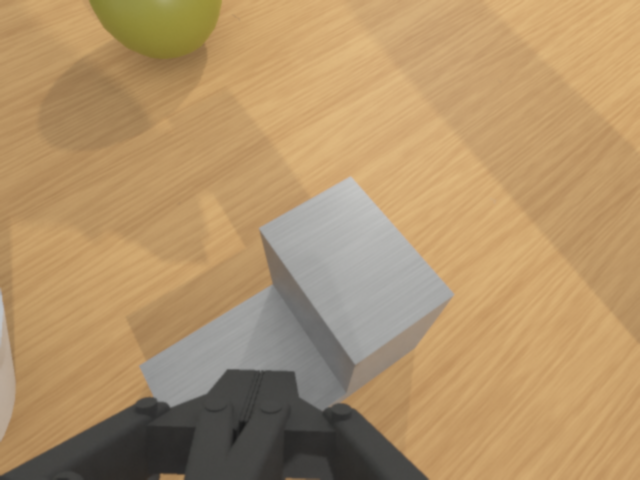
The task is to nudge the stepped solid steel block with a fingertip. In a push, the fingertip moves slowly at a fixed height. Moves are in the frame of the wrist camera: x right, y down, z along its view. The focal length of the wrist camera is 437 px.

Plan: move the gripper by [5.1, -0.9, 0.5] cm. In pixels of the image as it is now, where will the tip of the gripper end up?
[444, 351]

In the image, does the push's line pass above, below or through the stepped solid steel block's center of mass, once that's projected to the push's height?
Below it

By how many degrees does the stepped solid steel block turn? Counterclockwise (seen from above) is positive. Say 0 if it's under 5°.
29

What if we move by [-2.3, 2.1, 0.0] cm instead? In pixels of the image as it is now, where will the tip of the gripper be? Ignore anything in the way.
[174, 465]

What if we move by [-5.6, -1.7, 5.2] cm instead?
[133, 299]

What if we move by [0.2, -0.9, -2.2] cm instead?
[257, 381]

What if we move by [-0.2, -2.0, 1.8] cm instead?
[263, 304]

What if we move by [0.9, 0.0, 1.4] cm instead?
[296, 373]
